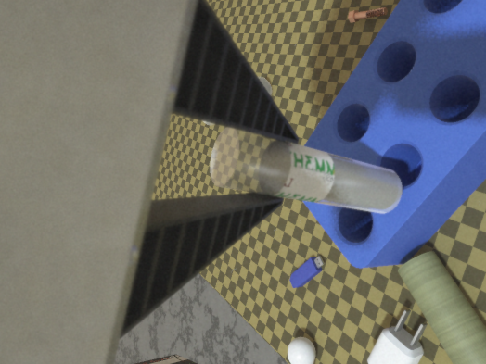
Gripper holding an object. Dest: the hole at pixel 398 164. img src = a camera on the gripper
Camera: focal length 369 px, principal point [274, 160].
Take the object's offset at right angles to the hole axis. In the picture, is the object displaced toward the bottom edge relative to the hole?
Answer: Yes
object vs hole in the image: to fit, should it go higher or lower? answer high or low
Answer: high
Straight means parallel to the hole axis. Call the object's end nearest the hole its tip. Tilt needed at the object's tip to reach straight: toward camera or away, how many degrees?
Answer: Away, 9°
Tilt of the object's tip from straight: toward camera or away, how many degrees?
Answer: Toward, 9°
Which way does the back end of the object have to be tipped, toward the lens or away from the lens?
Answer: Toward the lens
